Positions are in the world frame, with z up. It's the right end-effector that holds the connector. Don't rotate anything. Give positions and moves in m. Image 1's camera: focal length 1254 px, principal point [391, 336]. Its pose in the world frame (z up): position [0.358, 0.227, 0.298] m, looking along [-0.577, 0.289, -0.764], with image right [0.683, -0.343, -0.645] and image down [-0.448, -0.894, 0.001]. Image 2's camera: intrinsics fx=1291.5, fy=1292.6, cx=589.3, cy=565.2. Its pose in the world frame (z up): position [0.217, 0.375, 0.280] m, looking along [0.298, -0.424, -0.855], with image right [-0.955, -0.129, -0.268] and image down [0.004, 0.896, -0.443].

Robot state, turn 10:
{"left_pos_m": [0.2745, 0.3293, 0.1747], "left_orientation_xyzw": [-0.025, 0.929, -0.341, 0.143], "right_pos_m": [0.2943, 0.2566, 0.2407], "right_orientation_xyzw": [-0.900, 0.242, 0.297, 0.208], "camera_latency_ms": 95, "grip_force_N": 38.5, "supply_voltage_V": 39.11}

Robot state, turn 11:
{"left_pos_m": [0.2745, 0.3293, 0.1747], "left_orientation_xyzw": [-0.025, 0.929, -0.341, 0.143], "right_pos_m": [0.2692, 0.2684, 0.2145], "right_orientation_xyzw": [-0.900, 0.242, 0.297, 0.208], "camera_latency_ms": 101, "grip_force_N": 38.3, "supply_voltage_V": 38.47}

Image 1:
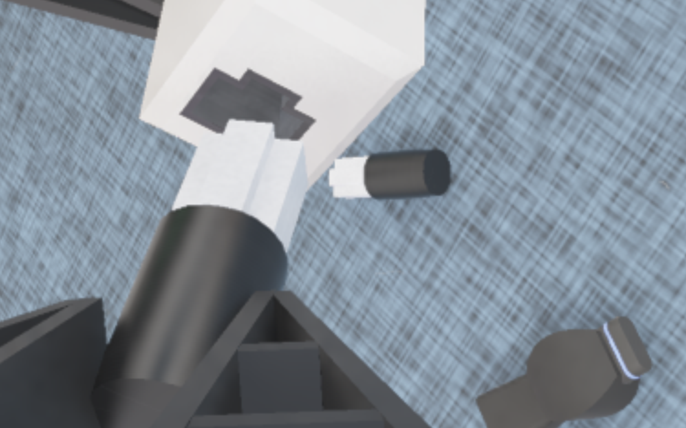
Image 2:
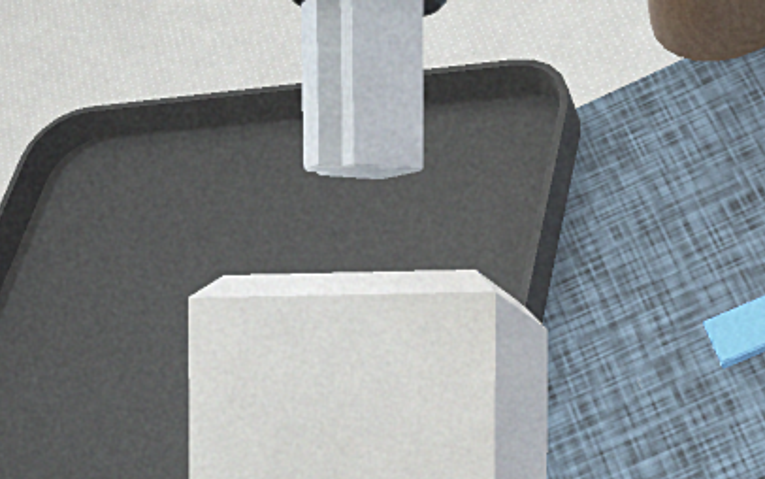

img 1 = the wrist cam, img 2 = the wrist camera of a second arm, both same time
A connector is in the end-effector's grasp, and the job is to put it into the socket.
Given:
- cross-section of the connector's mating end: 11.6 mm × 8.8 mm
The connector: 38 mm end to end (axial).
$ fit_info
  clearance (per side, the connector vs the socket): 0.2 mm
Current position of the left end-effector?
[0.2745, 0.3293, 0.1747]

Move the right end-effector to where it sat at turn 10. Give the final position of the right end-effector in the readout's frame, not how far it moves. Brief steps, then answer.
Now at [0.2692, 0.2684, 0.2145]
Move by [0.0251, -0.0118, 0.0262]
x: 0.2692 + 0.0251 = 0.2943
y: 0.2684 - 0.0118 = 0.2566
z: 0.2145 + 0.0262 = 0.2407
Answer: [0.2943, 0.2566, 0.2407]

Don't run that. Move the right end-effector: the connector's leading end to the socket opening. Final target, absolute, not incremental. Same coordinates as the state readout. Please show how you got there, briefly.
Now at [0.2692, 0.2684, 0.2145]
Move by [-0.0041, 0.0091, -0.0058]
x: 0.2692 - 0.0041 = 0.2651
y: 0.2684 + 0.0091 = 0.2775
z: 0.2145 - 0.0058 = 0.2087
Answer: [0.2651, 0.2775, 0.2087]

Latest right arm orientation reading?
[-0.900, 0.242, 0.297, 0.208]
